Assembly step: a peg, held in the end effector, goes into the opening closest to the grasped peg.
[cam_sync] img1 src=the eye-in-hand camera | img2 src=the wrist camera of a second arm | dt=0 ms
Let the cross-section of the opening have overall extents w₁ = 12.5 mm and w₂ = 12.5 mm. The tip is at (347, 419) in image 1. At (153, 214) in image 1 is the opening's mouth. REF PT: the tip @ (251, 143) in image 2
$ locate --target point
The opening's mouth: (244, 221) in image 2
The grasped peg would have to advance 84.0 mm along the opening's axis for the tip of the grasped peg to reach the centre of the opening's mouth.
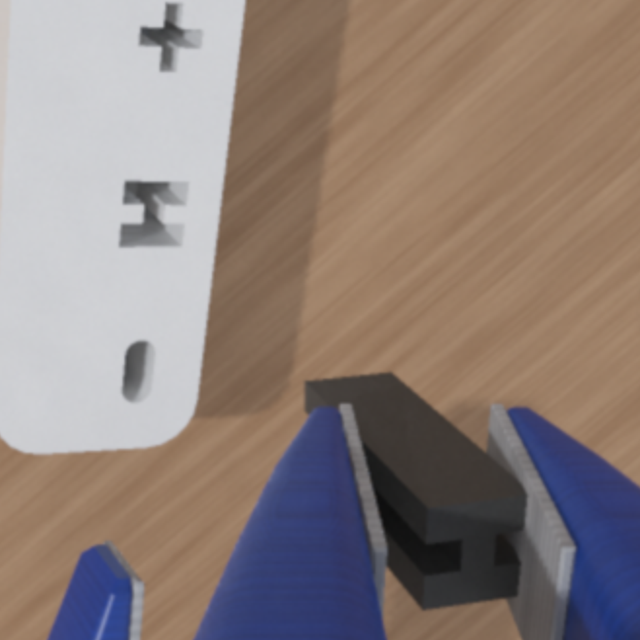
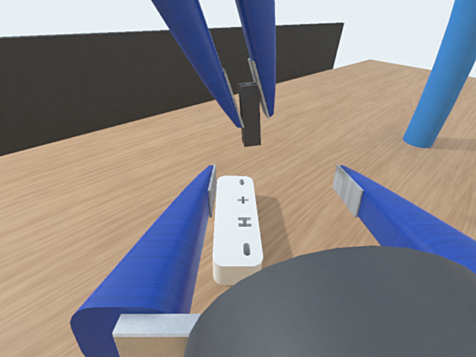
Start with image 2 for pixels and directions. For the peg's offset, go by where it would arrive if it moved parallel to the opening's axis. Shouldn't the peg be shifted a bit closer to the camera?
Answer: No

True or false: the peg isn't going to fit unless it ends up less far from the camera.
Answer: False

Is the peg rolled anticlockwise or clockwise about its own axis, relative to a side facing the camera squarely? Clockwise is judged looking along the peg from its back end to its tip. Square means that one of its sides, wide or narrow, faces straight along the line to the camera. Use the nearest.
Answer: Anticlockwise

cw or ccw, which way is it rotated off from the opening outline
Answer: ccw

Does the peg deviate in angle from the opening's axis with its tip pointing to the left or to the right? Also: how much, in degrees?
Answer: 7 deg right

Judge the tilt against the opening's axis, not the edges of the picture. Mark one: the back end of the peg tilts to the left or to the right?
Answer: left

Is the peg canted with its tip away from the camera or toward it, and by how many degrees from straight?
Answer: Tip toward the camera, 5°

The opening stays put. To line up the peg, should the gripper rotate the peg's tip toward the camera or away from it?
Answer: Rotate the tip 5° away from the camera.
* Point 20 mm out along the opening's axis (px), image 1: (190, 251)
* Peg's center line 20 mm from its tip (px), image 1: (403, 476)
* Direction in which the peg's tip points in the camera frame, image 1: [-0.25, -0.38, 0.89]
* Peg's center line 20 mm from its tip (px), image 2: (249, 116)
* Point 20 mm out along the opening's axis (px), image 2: (246, 206)
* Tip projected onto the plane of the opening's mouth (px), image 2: (244, 222)
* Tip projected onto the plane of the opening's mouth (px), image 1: (153, 220)

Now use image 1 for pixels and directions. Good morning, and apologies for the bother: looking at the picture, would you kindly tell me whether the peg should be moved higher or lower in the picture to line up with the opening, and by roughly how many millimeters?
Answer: Higher, by 1.1 mm

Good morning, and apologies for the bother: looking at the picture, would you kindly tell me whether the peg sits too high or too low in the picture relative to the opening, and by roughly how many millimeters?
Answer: Too low, by 1.1 mm
